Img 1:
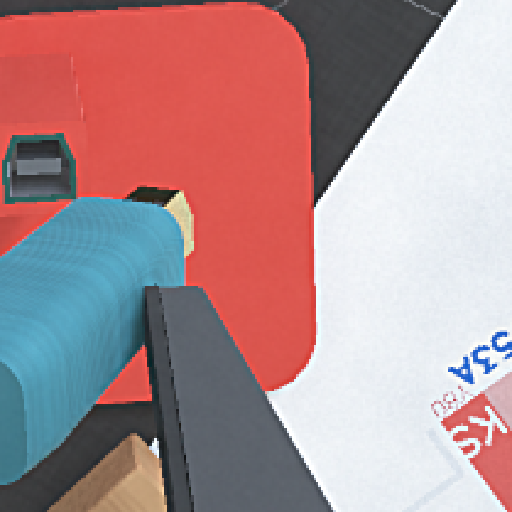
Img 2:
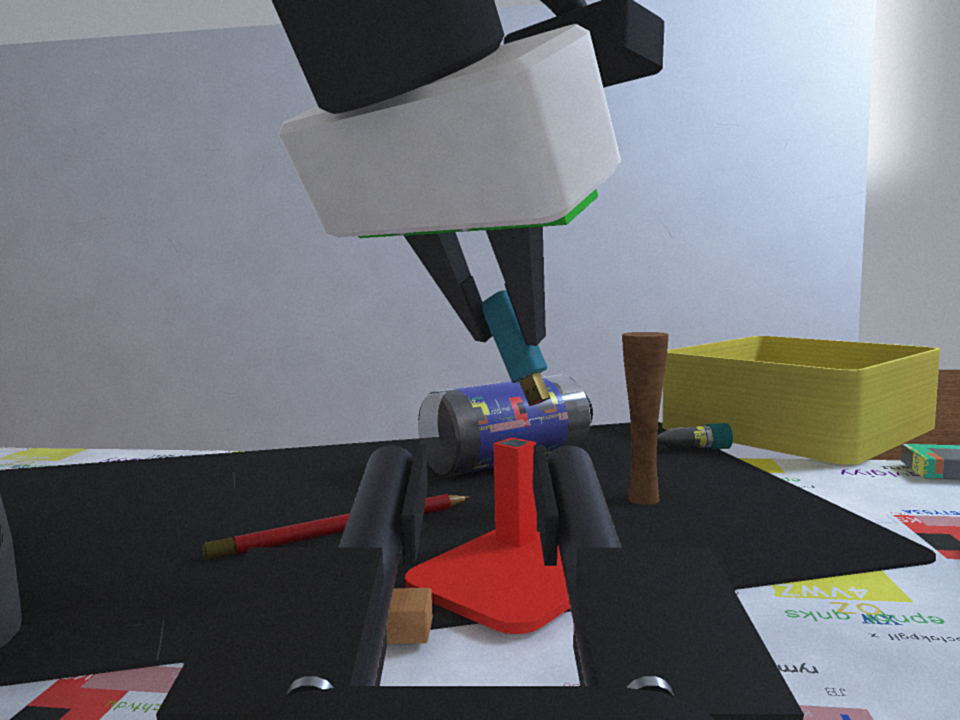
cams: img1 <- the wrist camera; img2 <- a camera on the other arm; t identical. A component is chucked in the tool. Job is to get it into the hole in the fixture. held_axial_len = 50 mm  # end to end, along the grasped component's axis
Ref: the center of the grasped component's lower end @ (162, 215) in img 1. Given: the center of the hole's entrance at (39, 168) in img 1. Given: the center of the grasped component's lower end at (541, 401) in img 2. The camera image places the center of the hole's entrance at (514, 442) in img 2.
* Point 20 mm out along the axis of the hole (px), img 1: (41, 218)
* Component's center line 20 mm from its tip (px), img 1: (96, 278)
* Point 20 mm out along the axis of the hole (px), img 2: (513, 398)
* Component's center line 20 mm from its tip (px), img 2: (523, 358)
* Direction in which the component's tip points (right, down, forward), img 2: [0.37, 0.91, -0.19]
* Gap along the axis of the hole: 20.3 mm
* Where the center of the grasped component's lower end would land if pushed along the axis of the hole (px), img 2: (541, 448)
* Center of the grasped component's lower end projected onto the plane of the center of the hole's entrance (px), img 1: (145, 164)
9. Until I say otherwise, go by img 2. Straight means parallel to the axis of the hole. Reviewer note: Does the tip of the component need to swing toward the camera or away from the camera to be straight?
The tip needs to swing 18° away from the camera.
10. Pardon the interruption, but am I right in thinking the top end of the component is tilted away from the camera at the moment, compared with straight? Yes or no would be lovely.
Yes
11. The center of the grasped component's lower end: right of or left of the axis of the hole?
Right
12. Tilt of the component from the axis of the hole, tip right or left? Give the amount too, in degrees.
22° right
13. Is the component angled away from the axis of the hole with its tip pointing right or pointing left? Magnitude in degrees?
22° right
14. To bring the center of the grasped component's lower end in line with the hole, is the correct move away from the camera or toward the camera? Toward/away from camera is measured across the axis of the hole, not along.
Away
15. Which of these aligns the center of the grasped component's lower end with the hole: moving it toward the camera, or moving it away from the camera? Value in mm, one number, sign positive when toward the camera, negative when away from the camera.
-9.6
